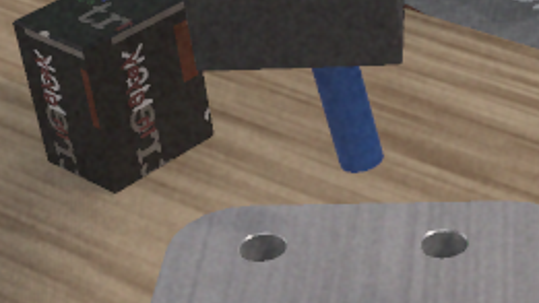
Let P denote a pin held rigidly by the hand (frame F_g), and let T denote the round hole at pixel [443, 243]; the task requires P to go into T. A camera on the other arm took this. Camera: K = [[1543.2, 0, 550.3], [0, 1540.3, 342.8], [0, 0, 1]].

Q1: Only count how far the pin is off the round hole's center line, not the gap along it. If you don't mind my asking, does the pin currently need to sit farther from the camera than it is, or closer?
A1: closer
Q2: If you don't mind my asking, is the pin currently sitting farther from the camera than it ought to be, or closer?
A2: farther
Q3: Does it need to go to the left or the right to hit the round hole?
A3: right
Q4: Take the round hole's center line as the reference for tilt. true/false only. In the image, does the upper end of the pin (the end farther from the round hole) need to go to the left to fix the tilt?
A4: false
